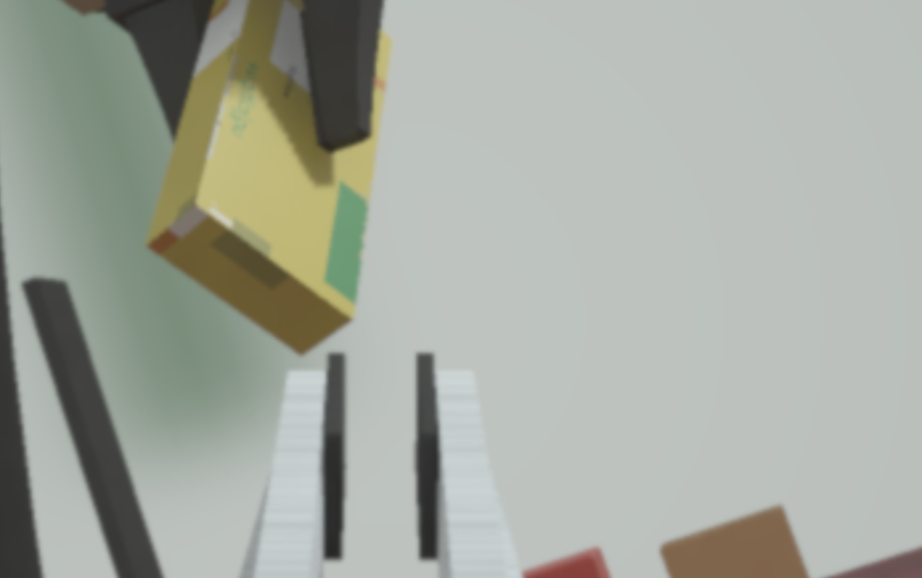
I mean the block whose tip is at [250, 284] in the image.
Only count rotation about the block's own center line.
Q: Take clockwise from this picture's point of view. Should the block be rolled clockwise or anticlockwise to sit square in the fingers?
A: clockwise
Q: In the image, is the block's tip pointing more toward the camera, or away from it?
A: toward
